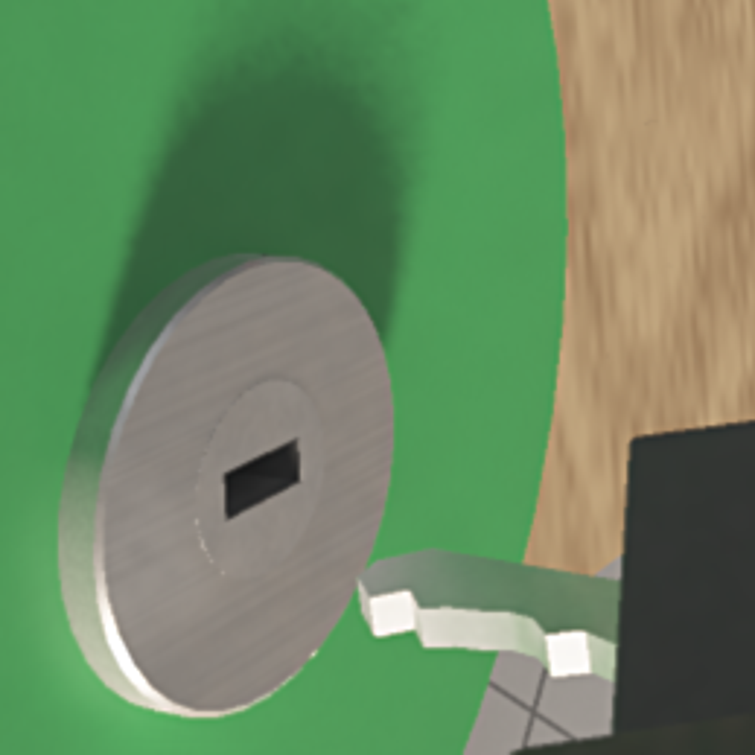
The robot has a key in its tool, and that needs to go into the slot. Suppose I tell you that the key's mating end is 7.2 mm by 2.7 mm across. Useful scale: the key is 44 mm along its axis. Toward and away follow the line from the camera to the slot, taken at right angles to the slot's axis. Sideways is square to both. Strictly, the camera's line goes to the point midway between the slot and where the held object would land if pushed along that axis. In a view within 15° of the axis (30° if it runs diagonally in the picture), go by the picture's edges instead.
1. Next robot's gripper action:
Roll the key 7° clockwise, as seen from its back end. Move the key 5.8 mm up in the image and 5.7 mm closer to the camera. Then slide it straight in.
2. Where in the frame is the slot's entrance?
(262, 477)
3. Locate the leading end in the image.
(369, 586)
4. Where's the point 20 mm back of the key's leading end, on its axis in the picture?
(603, 630)
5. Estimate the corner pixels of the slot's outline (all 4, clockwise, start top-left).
(222, 473), (298, 435), (301, 481), (225, 521)
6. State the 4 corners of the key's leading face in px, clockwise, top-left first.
(357, 576), (377, 560), (382, 596), (362, 612)
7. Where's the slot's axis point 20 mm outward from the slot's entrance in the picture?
(491, 510)
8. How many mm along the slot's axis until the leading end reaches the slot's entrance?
7.1 mm
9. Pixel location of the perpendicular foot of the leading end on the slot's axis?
(340, 488)
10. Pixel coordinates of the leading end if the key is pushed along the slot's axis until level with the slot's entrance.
(292, 573)
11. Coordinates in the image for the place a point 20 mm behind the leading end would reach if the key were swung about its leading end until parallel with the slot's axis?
(609, 627)
